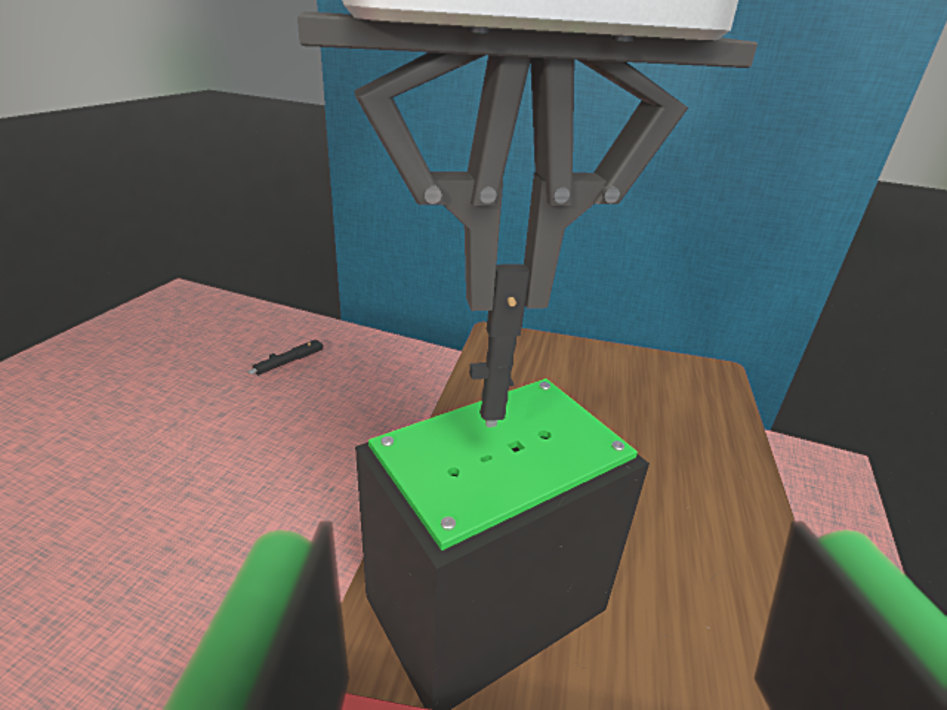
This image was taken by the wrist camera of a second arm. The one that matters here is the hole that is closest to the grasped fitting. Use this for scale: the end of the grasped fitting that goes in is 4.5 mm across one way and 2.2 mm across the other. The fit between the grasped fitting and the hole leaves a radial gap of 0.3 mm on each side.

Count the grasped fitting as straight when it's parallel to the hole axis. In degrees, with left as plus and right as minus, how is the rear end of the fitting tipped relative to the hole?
-1.8°
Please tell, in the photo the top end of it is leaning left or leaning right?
right
